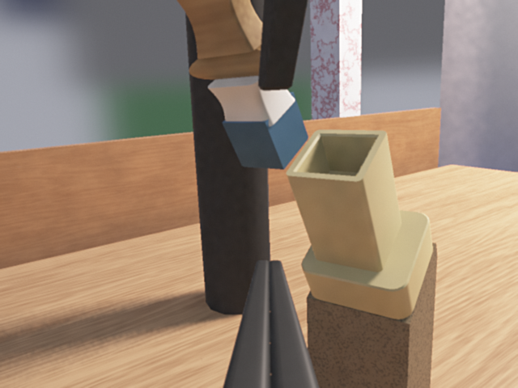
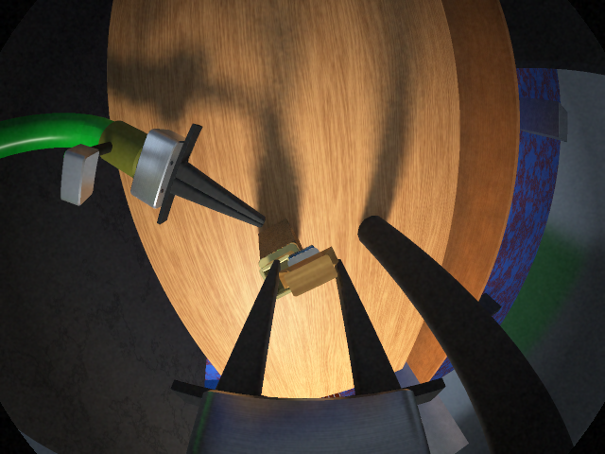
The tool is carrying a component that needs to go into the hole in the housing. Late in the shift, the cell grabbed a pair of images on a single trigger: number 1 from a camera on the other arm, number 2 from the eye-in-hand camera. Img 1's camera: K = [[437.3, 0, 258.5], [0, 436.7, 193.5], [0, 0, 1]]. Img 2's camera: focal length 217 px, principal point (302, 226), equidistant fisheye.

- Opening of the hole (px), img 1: (336, 152)
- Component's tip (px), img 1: (275, 153)
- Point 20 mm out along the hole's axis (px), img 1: (327, 116)
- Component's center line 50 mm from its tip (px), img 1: (239, 61)
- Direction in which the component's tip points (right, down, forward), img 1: [0.34, 0.76, 0.56]
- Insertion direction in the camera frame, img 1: [0.31, 0.75, 0.59]
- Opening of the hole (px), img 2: (281, 277)
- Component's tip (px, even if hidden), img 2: (305, 261)
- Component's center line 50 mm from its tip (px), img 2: (308, 267)
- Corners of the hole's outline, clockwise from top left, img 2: (263, 271), (287, 259), (300, 283), (276, 295)
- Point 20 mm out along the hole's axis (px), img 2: (279, 281)
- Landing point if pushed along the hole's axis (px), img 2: (305, 260)
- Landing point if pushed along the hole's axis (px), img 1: (276, 154)
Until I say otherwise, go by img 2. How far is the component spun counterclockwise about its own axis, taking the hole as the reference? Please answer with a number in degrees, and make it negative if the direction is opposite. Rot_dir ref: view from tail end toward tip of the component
-3.1
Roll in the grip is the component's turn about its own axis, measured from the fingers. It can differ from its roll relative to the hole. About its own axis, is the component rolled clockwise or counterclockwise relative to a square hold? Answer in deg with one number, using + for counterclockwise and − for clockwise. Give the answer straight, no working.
25.0
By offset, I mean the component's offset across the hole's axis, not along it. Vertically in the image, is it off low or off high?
High
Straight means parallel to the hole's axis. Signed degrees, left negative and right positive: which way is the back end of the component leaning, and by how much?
+2.6°
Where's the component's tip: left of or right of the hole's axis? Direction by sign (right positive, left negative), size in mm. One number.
25.5
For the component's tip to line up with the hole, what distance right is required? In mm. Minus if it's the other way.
-25.5
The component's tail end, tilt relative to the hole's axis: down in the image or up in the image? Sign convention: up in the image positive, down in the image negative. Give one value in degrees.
1.0
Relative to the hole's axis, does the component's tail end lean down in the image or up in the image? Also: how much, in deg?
Up, 1.0 deg
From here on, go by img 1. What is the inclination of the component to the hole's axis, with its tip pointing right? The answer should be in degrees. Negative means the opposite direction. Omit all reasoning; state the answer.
2.0
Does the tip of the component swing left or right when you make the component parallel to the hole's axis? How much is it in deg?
Left, 2.0 deg
